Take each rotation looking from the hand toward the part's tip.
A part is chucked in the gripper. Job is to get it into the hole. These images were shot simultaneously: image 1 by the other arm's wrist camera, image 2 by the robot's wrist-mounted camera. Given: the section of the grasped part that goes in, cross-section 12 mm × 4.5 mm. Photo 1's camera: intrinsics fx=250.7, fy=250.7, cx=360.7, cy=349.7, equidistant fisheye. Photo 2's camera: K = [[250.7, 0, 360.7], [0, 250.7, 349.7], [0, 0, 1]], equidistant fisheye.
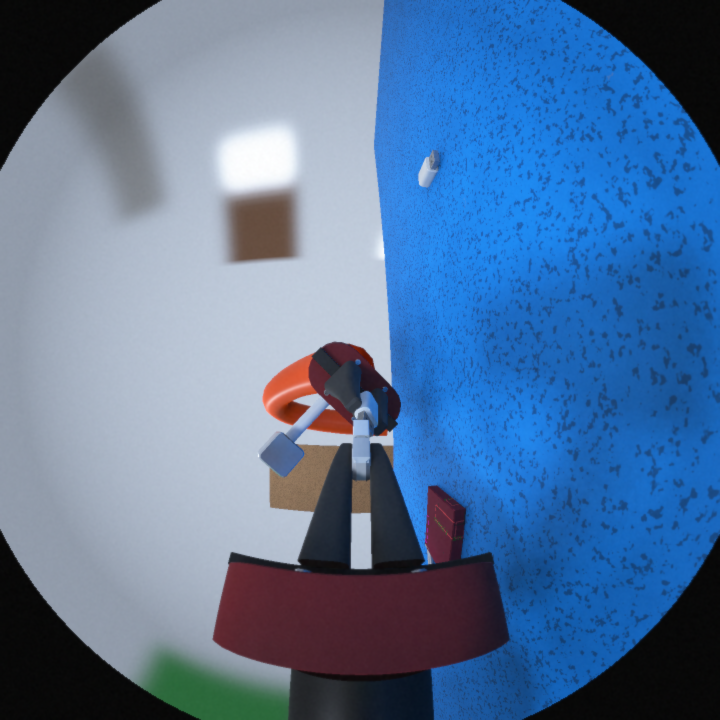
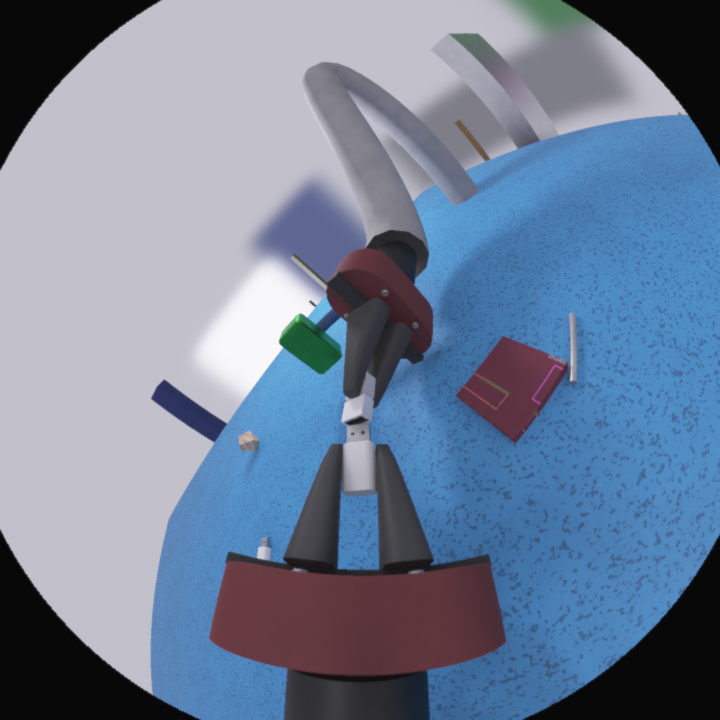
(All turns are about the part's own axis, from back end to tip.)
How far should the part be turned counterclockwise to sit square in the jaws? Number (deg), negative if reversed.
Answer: -14
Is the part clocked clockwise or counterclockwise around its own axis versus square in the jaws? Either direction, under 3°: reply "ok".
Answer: counterclockwise
